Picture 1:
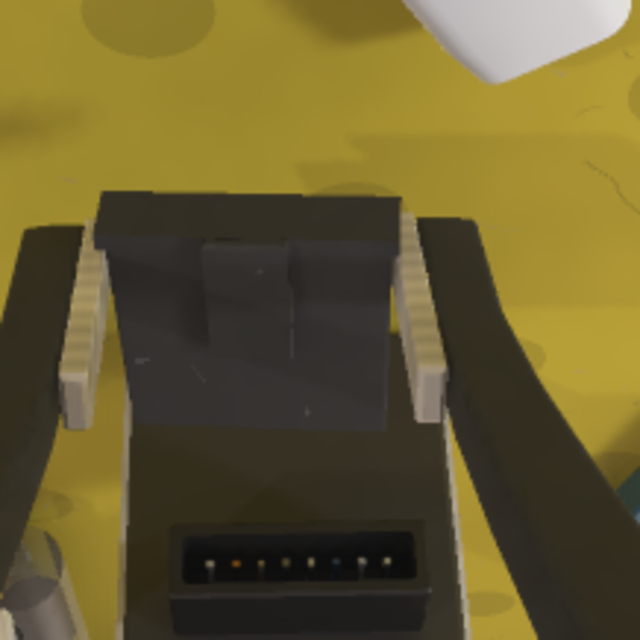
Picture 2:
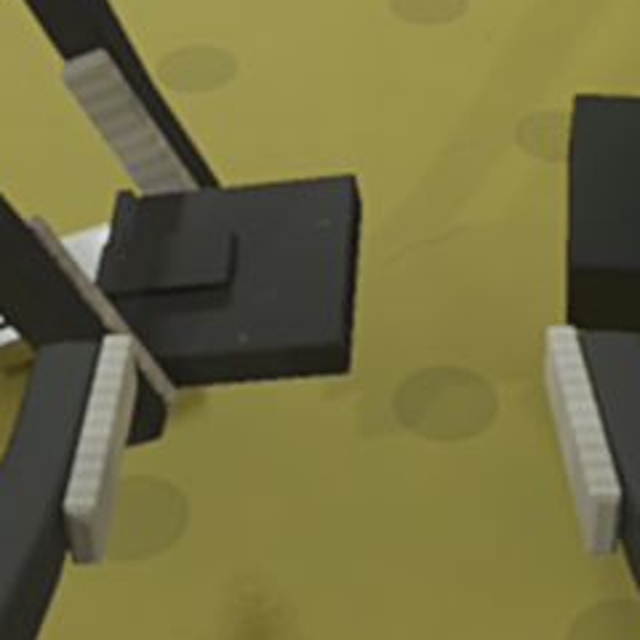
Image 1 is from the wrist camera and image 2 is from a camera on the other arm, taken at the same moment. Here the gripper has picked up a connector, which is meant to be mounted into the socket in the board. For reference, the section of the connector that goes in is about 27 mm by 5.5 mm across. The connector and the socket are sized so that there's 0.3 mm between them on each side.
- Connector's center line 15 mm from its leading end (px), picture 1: (254, 316)
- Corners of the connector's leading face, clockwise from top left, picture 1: (139, 385), (386, 392), (385, 433), (132, 425)
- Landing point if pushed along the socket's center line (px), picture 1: (261, 502)
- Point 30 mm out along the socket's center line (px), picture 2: (298, 192)
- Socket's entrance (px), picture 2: (569, 206)
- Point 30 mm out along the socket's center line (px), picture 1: (303, 440)
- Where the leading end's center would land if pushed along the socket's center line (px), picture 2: (563, 281)

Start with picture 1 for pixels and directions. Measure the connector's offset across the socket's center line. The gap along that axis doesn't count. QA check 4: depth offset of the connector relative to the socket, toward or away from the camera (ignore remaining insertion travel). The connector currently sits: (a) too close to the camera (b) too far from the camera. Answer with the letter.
b

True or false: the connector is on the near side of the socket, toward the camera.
False
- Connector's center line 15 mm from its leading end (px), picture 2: (224, 282)
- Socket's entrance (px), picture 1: (299, 557)
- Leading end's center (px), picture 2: (353, 269)

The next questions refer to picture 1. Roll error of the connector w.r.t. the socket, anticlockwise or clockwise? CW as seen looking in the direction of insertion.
Clockwise

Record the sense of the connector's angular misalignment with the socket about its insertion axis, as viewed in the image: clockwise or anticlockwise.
clockwise

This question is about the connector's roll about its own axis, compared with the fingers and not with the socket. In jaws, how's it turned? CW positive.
+5°
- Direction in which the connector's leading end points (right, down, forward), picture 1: [0.04, 0.69, 0.72]

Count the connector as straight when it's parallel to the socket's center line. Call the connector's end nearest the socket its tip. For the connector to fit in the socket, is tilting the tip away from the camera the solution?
Yes

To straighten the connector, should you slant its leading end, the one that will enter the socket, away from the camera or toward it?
away
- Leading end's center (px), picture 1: (260, 409)
